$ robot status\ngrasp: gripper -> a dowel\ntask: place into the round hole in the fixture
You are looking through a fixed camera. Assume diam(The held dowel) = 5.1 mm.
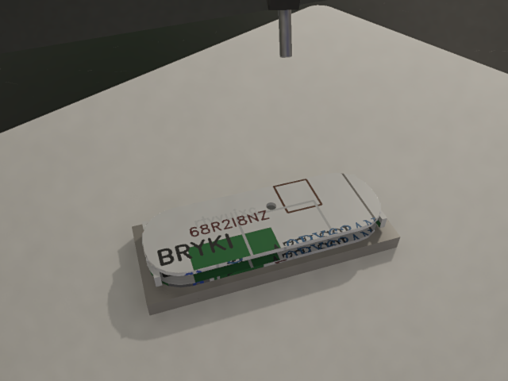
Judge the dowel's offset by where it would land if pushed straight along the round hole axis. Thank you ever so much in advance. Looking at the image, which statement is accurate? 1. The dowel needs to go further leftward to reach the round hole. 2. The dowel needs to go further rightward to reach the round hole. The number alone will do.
1

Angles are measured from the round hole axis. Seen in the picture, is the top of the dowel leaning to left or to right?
left

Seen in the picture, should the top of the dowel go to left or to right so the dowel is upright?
right

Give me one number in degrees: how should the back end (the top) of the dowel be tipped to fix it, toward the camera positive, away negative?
+24°
